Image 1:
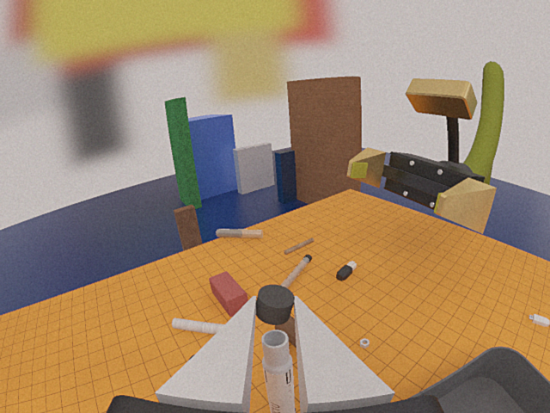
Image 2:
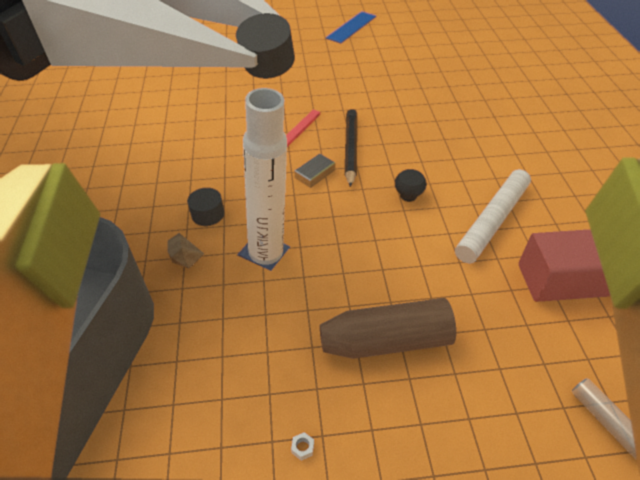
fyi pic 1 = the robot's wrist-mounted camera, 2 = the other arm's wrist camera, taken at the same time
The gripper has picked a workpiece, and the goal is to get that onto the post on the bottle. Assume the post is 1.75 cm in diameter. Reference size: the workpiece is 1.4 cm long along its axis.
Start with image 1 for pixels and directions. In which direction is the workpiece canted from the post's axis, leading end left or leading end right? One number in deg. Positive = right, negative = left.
-13
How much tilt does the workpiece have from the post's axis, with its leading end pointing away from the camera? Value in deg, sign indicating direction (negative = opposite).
4
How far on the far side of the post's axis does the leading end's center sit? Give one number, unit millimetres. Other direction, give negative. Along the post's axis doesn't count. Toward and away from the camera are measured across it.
2.3
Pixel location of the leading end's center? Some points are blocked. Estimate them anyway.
(272, 313)
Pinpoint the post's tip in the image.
(274, 338)
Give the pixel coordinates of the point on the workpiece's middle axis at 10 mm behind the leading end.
(275, 301)
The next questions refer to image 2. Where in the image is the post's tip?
(264, 99)
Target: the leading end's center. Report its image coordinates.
(269, 60)
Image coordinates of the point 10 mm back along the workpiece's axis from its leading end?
(264, 40)
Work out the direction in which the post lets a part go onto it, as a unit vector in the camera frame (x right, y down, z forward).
[-0.08, 0.63, 0.78]
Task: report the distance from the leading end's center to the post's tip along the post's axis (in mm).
20.4 mm
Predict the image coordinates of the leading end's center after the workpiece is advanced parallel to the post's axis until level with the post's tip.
(269, 101)
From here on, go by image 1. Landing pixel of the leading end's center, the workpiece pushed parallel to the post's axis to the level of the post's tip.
(274, 336)
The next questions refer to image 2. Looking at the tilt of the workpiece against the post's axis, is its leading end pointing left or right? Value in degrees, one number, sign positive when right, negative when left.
10
